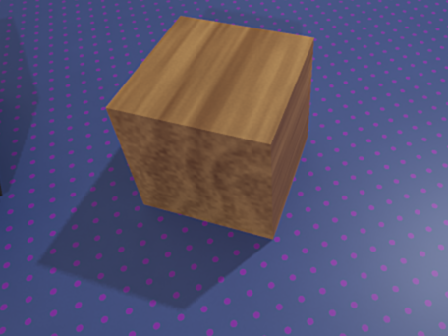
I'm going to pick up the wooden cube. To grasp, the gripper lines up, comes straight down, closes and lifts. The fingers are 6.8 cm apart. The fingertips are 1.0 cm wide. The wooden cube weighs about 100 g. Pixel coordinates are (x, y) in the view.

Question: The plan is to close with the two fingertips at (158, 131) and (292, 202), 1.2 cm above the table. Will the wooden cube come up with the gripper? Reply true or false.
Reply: true
